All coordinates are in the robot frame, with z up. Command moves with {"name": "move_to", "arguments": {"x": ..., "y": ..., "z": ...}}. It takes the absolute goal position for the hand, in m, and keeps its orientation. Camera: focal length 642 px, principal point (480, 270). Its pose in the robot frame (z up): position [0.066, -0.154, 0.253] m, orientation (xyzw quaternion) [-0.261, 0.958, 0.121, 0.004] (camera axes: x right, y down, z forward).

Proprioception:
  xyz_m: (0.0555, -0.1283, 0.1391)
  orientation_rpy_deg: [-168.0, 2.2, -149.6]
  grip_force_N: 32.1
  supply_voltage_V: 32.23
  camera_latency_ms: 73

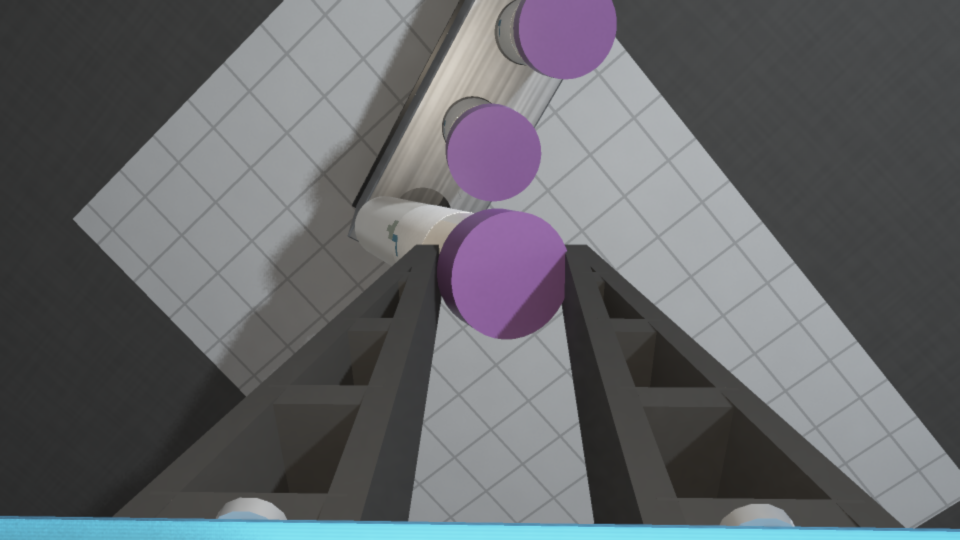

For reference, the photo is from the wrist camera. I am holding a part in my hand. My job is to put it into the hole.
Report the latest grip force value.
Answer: 32.1 N
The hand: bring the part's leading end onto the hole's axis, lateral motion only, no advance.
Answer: {"name": "move_to", "arguments": {"x": 0.0456, "y": -0.1344, "z": 0.1370}}
